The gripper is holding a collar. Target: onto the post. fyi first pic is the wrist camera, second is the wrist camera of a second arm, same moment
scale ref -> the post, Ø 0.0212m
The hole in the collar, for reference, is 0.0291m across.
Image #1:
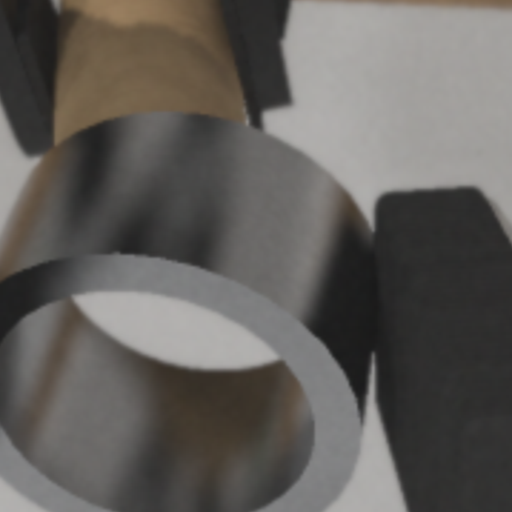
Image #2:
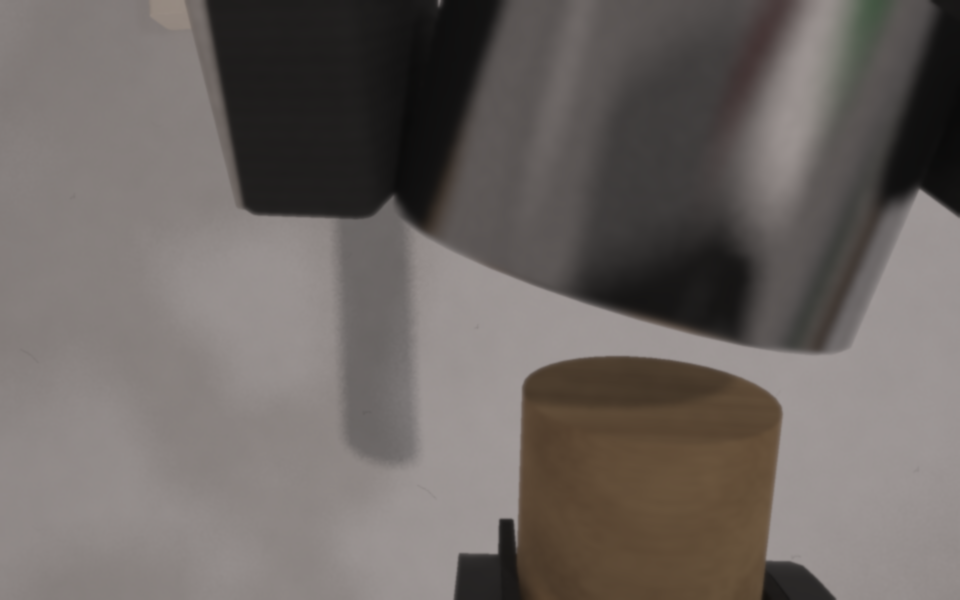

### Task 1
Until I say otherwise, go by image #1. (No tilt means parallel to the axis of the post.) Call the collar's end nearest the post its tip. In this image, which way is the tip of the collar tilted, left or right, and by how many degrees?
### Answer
Right, 15 degrees
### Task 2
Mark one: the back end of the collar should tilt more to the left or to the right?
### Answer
right
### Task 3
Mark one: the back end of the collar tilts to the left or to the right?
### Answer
left
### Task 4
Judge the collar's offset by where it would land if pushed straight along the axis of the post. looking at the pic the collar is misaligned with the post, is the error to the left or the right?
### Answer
to the right
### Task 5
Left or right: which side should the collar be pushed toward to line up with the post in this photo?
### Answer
left
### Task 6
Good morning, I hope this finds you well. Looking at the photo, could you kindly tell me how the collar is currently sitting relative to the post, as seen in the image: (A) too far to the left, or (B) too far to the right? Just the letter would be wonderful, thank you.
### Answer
B
